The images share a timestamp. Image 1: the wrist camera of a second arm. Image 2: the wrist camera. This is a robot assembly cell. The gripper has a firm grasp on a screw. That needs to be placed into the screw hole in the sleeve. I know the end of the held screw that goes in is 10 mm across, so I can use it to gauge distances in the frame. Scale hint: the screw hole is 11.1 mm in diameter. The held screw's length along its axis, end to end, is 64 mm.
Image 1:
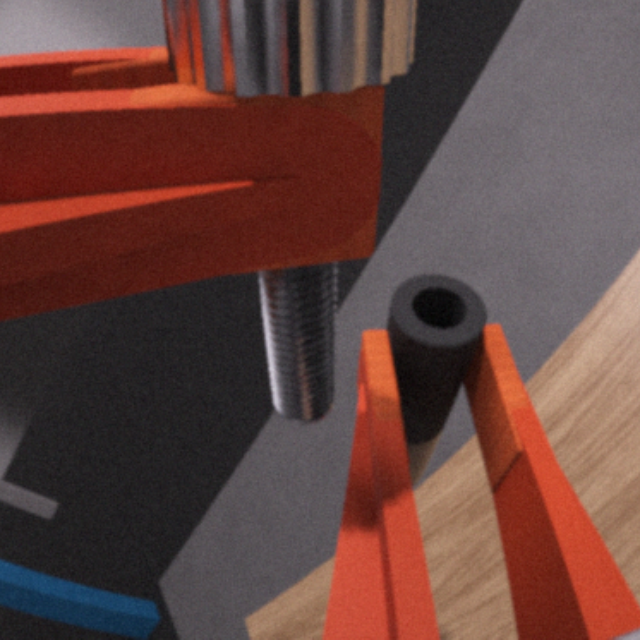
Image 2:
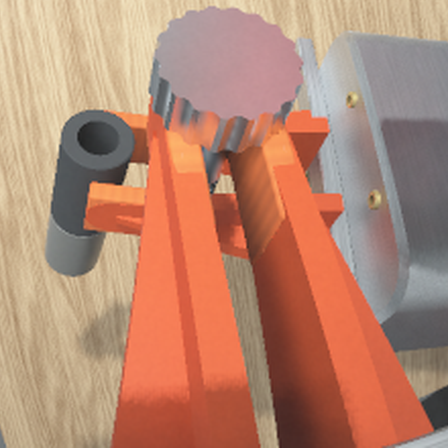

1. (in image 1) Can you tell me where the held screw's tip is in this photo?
(304, 401)
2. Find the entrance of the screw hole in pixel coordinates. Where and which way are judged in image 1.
(439, 307)
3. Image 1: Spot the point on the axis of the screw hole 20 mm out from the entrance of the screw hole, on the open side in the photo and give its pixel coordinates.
(459, 228)
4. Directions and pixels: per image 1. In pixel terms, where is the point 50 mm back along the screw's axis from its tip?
(291, 102)
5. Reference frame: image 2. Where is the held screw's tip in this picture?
(173, 237)
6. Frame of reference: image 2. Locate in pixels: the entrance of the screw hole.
(98, 137)
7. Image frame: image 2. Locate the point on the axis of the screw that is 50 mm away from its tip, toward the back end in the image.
(214, 111)
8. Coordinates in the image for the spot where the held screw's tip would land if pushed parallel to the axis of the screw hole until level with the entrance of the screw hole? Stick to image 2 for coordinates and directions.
(172, 238)
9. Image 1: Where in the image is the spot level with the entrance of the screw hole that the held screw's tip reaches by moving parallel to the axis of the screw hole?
(304, 402)
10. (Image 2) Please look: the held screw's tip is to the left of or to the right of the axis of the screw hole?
Right
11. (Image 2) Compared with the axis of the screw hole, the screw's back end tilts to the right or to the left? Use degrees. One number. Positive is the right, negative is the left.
-4
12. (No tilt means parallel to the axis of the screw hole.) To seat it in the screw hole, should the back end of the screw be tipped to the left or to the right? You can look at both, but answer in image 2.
right
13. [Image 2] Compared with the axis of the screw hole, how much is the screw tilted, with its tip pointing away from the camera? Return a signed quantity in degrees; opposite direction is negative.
2
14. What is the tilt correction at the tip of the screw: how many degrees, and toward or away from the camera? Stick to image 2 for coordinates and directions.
2° toward the camera
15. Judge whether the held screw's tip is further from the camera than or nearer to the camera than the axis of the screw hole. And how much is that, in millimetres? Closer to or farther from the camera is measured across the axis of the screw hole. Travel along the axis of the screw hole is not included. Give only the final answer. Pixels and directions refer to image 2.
Nearer, 21.7 mm
